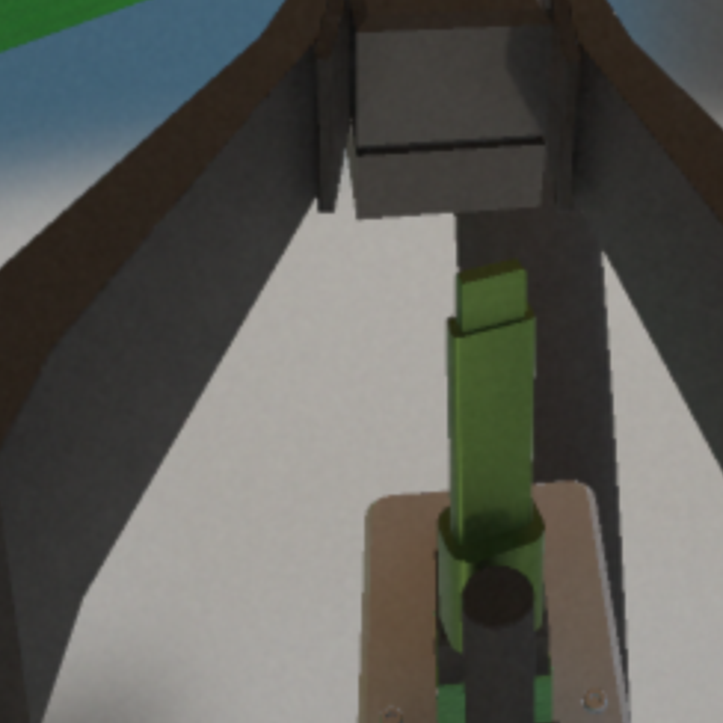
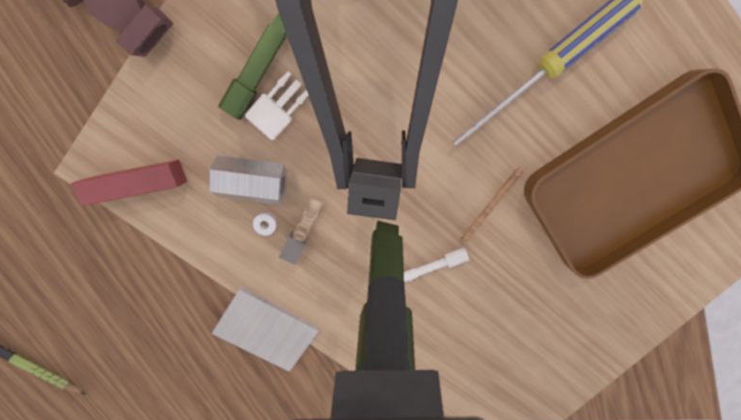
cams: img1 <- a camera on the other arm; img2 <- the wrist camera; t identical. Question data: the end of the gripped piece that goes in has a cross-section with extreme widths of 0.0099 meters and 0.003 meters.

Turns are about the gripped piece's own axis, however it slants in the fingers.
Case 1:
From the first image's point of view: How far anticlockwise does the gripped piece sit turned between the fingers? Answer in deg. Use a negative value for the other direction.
+17
